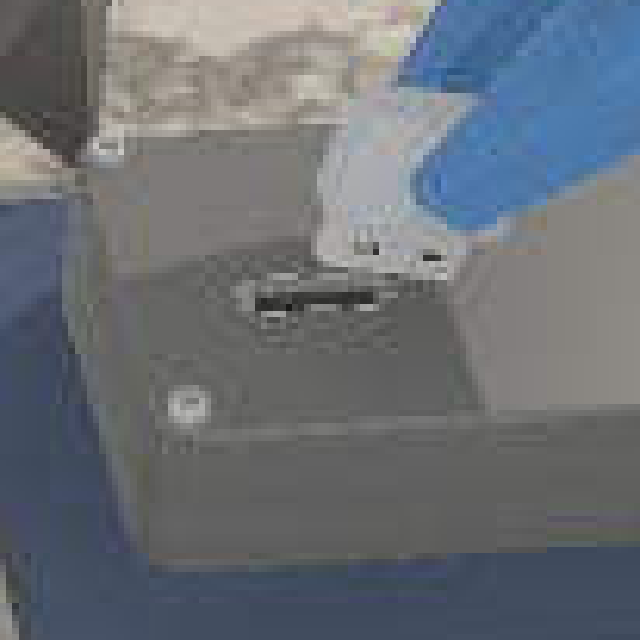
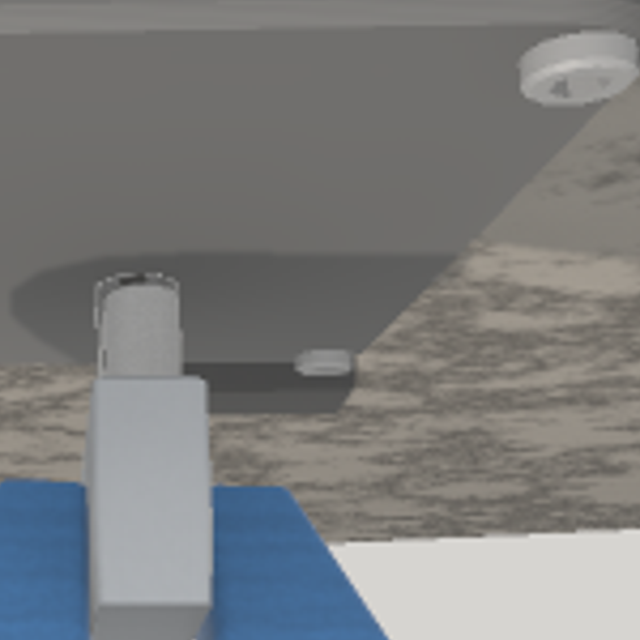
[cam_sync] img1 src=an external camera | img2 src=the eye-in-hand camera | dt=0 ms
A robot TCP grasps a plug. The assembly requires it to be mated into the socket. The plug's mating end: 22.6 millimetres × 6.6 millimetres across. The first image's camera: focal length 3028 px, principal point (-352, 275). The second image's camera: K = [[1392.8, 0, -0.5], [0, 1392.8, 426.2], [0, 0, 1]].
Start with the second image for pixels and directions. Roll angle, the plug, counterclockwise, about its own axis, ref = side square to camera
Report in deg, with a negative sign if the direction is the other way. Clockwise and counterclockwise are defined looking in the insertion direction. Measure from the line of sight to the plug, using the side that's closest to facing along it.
-5
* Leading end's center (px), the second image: (135, 336)
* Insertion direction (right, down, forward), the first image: [0.01, 0.75, 0.66]
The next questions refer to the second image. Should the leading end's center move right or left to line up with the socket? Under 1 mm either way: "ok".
ok
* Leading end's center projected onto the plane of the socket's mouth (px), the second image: (134, 281)
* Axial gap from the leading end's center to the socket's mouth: 5 mm
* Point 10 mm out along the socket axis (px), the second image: (134, 402)
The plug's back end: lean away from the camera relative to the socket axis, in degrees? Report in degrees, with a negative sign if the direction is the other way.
-12
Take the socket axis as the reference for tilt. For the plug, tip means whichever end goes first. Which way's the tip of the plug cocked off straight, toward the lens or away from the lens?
Away
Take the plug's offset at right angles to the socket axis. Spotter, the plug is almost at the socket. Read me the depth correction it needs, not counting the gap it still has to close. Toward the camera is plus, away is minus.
-9 mm
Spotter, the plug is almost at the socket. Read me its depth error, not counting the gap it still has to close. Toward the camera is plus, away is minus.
+9 mm
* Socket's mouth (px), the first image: (317, 292)
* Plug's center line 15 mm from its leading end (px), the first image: (419, 184)
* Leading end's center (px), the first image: (383, 260)
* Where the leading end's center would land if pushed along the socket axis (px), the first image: (378, 287)
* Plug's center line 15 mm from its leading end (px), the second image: (139, 487)
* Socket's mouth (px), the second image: (133, 305)
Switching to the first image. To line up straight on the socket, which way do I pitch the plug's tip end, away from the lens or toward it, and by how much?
Away from the lens, 4°
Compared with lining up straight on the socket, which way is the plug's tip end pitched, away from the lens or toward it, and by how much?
Toward the lens, 4°
